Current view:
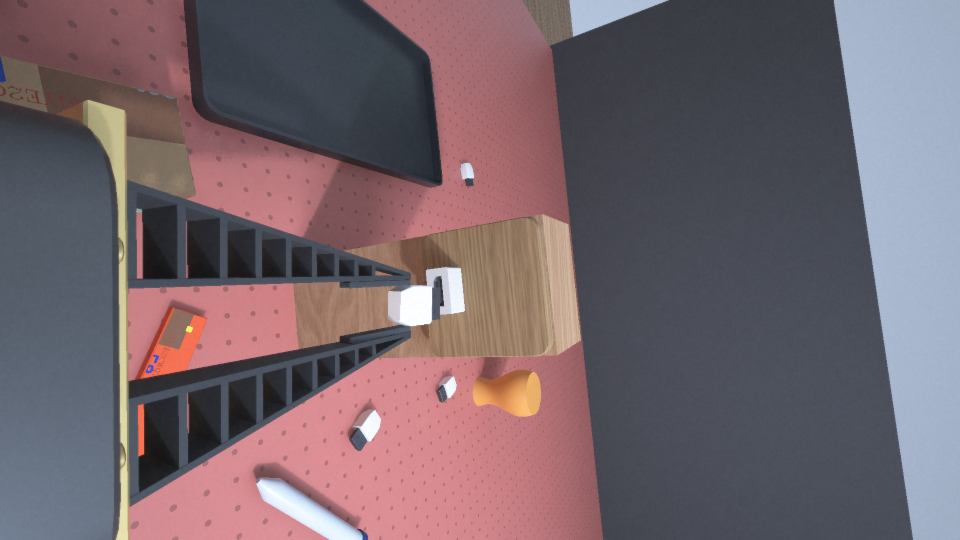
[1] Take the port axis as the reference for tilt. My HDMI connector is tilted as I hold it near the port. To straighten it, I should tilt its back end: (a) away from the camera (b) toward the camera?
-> b

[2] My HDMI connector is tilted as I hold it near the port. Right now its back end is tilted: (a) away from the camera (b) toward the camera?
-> a

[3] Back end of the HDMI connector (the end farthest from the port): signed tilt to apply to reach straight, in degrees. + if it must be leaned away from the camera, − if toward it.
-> -3°

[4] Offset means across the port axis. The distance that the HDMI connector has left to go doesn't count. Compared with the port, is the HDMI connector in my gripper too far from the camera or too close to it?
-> It's too close to the camera.

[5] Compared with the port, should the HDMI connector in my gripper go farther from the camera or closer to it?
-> It should go farther from the camera.

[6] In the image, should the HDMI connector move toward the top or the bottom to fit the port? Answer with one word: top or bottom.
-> top

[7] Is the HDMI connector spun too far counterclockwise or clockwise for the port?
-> Clockwise

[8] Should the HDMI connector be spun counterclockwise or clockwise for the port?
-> Counterclockwise

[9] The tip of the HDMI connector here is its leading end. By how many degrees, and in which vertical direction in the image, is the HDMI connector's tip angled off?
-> 2° down

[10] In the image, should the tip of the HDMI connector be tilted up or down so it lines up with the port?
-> up

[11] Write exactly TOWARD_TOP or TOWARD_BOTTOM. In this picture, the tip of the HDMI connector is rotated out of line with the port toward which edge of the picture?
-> TOWARD_BOTTOM
